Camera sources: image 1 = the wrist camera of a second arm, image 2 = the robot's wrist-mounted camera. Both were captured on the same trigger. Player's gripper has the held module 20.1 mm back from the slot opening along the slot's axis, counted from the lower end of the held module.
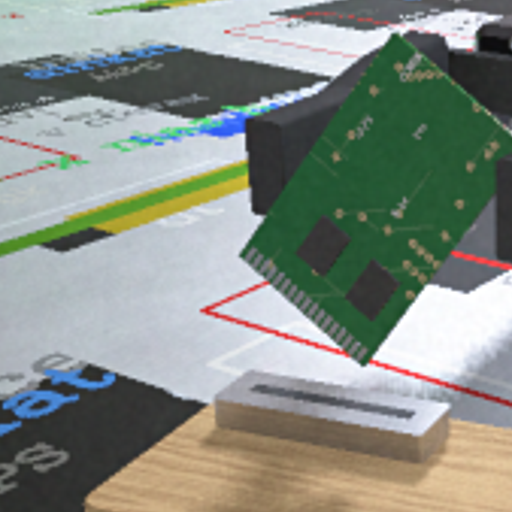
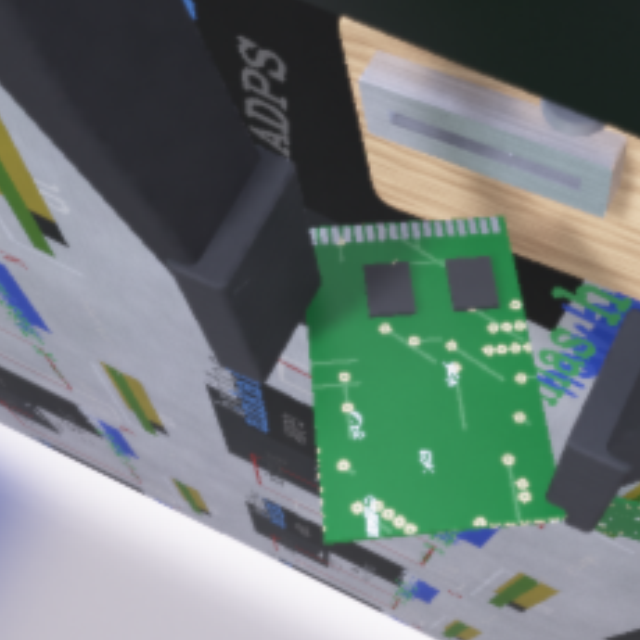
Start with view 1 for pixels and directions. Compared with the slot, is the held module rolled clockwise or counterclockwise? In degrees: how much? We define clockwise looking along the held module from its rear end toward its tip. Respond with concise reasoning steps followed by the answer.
Across its tip, its midline runs from (240, 255) to (364, 367)
Matched to the slot, that would run from (236, 256) to (367, 365)
So it's rolled about 5° clockwise
So: Clockwise, 5 degrees

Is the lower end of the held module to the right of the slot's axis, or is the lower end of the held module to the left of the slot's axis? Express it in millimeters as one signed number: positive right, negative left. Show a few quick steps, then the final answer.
Tip at (301, 311), slot at (332, 401)
Gap along the axis ≈ 20.1 mm
Pushed straight in, it lands at (308, 395)
Its miss has a component of 23.5 px left
Scale that way ≈ 4.87 px/mm
Offset = 23.5 / 4.87 = 4.8 mm
So: -4.8

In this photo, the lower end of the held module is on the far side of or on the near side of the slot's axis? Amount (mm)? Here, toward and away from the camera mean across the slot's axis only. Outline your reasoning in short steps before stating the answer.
View 1: tip at (301, 311), slot at (332, 401)
View 2: tip at (402, 224), slot at (482, 150)
Let g be the gap along the axis, d the offset away from view 1's camera, and s the offset to the right in view 1
s ≈ -4.8 mm
In view 1 it looks 19.6 mm out along the axis: 0.88 g + 0.47 d = 19.6
In view 2 it looks 17.5 mm out along the axis: 0.84 g - 0.34 d - 0.43 s = 17.5
Solving: g = 20.1 mm, d = 4.2 mm
So: Far side, 4.2 mm
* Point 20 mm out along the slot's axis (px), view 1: (326, 317)
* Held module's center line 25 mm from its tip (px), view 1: (365, 222)
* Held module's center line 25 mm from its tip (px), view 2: (418, 338)
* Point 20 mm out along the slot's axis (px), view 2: (434, 239)
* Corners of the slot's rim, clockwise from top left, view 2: (387, 109), (581, 178), (579, 191), (389, 122)
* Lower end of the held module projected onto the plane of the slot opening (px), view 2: (451, 135)

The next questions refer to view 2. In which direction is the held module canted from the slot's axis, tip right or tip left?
Left
